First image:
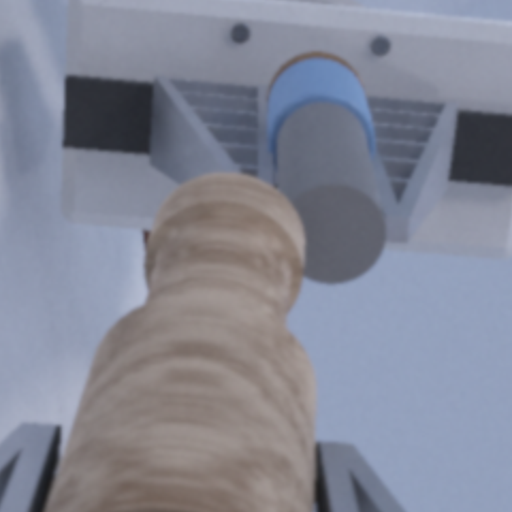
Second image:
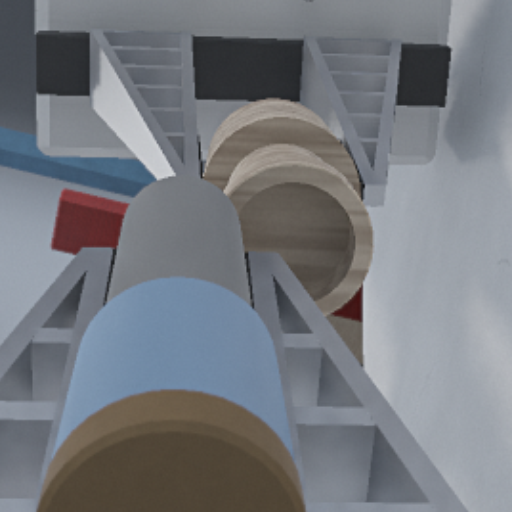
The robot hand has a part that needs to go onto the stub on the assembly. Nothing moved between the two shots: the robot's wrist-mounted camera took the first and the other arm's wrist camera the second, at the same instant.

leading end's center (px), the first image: (228, 241)
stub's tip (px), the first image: (332, 235)
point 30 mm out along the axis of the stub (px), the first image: (343, 322)
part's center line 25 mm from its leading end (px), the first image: (213, 329)
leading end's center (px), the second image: (292, 244)
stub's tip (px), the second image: (181, 232)
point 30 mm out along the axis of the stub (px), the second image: (183, 176)
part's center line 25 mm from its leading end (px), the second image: (284, 211)
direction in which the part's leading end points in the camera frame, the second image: [0.01, 0.14, -0.99]
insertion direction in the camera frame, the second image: [0.05, 0.25, -0.97]
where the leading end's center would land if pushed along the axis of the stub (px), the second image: (293, 247)
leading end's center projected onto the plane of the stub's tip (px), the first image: (228, 237)

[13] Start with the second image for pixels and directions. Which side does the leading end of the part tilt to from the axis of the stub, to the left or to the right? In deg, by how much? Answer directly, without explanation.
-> 1 degree left

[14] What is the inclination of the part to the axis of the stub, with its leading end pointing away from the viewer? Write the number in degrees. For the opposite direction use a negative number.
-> -7

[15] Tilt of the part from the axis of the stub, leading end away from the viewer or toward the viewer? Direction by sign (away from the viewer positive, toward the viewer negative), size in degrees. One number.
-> -7

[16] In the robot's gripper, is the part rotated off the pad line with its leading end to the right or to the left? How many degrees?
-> 4 degrees left

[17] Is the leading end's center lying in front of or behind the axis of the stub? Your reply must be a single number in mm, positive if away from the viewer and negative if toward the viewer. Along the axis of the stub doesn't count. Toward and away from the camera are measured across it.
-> 4.4

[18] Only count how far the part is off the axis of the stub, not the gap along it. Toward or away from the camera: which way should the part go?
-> Toward the camera

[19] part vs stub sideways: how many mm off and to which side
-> 15.5 mm, right

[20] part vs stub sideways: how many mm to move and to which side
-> 15.5 mm, left
